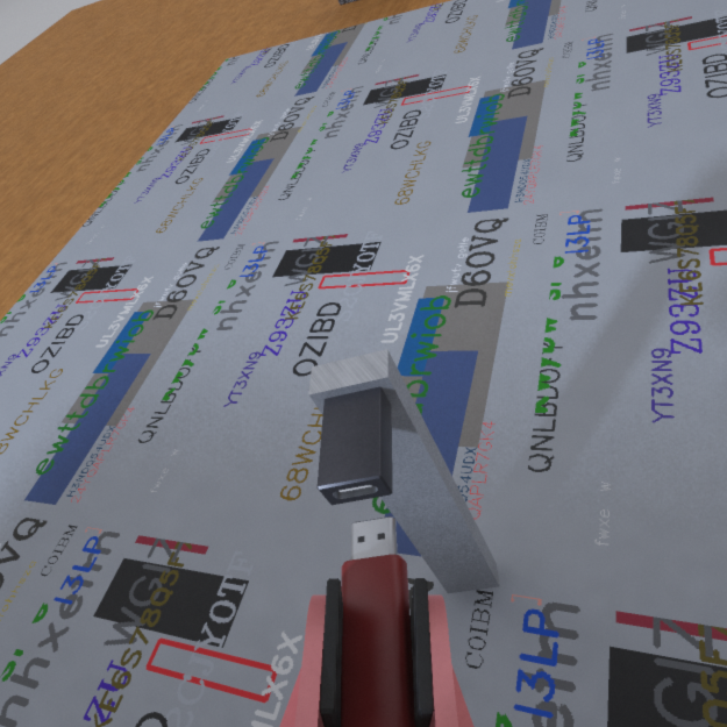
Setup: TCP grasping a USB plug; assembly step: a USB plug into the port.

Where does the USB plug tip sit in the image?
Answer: (373,521)
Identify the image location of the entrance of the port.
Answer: (355,492)
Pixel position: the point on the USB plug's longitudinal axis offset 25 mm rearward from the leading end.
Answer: (377,683)
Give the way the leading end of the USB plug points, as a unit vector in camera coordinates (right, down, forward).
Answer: [-0.04, -0.78, 0.62]
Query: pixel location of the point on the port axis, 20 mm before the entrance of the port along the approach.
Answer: (351,600)
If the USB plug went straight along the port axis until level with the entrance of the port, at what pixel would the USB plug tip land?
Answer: (373,482)
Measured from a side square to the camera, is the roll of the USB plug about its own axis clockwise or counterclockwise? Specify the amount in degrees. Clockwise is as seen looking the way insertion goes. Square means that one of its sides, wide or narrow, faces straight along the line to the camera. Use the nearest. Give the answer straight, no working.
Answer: Counterclockwise, 19.2°
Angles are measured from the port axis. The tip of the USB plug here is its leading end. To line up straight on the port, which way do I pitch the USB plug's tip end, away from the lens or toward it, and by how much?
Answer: Away from the lens, 6.4°
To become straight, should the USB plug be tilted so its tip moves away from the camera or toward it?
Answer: It should be tilted so its tip moves away from the camera.
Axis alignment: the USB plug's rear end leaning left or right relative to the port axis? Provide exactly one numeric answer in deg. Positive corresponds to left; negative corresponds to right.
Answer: -2.1
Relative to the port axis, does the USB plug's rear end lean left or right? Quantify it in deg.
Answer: Right, 2.1°
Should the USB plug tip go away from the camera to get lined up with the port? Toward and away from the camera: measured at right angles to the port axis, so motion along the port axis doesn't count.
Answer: Yes
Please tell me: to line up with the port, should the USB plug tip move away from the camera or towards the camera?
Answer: Away
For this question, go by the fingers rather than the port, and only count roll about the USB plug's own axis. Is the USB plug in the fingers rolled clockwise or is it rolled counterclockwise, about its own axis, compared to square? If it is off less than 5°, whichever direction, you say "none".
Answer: Counterclockwise
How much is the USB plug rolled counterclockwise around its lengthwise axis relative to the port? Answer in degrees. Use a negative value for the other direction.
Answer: 0.0
